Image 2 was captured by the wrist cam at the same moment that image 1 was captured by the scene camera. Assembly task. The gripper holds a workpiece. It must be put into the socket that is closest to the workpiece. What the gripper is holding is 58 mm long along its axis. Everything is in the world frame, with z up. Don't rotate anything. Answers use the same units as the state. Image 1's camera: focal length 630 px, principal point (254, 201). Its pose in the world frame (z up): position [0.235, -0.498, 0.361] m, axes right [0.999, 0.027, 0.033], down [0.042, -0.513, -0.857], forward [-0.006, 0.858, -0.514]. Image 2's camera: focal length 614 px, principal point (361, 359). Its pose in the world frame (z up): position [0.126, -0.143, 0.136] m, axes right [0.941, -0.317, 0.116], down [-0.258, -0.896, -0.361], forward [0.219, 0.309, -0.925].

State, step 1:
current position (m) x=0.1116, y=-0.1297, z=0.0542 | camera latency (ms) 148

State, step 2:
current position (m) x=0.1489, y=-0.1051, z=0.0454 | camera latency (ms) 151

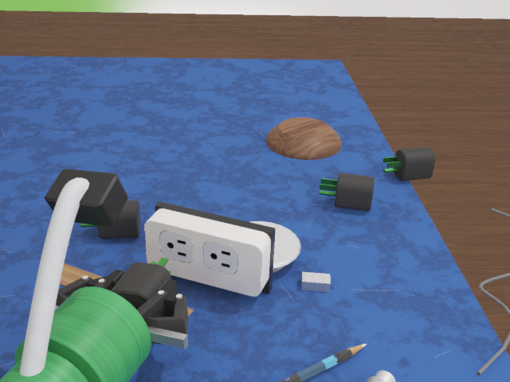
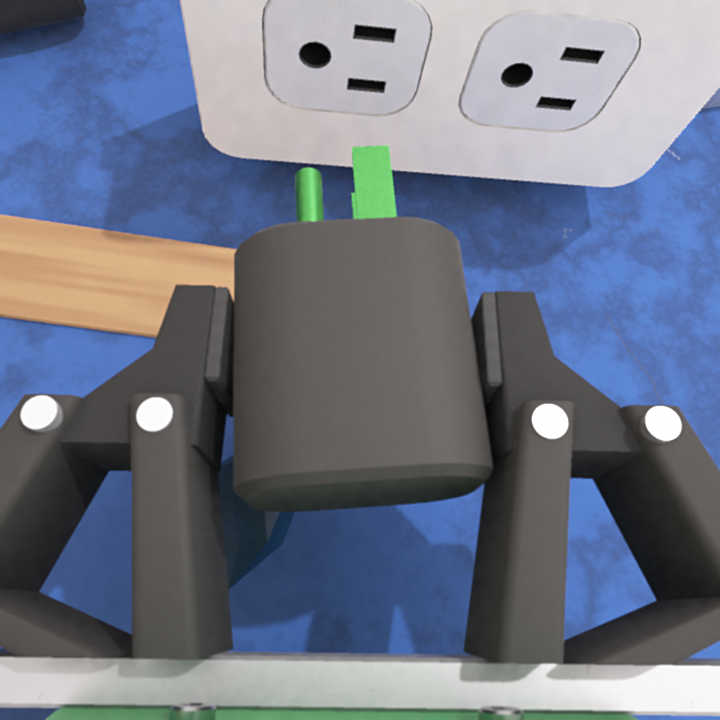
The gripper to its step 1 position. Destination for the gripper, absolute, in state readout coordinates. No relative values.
x=0.1116, y=-0.1297, z=0.0542

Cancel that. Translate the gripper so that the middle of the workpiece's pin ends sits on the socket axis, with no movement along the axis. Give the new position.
x=0.1493, y=-0.1052, z=0.0445
